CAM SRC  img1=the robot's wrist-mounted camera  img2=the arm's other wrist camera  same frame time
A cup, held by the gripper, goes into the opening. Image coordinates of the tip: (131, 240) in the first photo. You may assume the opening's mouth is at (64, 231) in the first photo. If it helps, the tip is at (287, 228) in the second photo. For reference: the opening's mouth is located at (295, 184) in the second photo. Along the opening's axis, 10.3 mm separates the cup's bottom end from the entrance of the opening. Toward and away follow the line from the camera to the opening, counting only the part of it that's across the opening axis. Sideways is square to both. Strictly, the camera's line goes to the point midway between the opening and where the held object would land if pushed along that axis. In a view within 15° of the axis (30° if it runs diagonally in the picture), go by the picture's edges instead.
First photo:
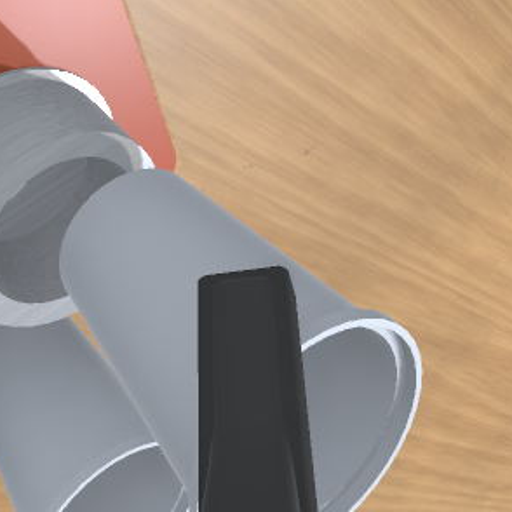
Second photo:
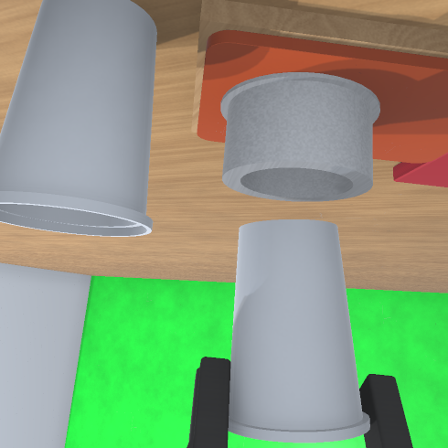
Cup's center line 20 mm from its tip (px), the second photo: (290, 305)
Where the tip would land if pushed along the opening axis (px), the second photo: (289, 191)
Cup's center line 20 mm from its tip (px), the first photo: (197, 312)

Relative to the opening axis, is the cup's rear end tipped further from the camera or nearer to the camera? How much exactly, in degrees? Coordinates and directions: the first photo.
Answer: Nearer, 4°

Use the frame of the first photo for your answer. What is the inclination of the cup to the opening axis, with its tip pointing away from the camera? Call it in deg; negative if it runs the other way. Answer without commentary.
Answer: 4
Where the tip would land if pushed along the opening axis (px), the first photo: (101, 206)

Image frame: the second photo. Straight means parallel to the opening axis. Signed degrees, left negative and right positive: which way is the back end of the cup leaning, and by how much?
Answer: +4°

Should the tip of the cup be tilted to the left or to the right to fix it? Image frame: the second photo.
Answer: The tip should be tilted to the right.

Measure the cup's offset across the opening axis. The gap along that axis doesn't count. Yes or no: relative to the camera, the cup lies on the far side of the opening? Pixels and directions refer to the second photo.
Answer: Yes

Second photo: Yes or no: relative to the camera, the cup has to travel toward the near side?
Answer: Yes
